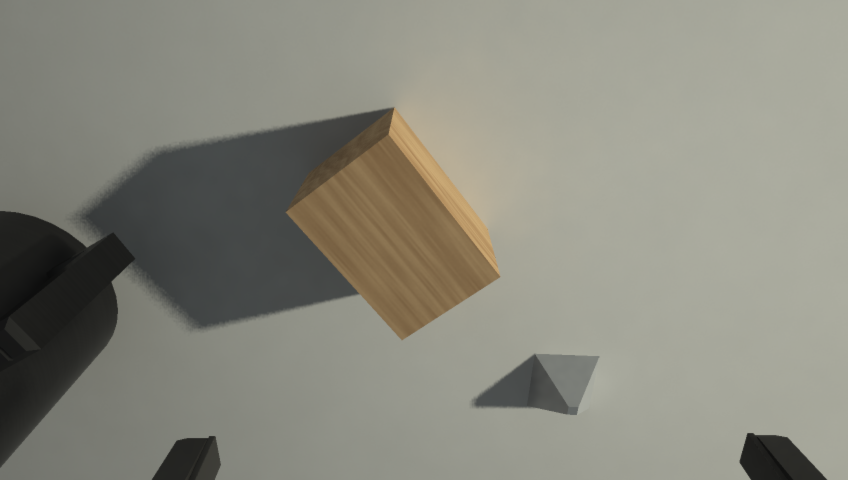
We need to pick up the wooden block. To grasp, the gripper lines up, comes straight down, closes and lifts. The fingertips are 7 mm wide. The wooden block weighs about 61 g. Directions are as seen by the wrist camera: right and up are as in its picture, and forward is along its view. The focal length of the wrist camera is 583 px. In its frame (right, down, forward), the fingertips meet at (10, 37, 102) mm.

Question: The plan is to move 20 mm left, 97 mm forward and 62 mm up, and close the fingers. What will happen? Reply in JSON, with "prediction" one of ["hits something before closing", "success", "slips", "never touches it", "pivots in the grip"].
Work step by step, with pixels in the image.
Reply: Open fingertips: (259, 165) and (529, 164)
Their height above the table: 19 mm
Way in: clear.
The fingers overlap it by 22 mm from their tips.
They meet a corner or a slope.
That's too steep for friction to hold.
Answer: {"prediction": "slips"}
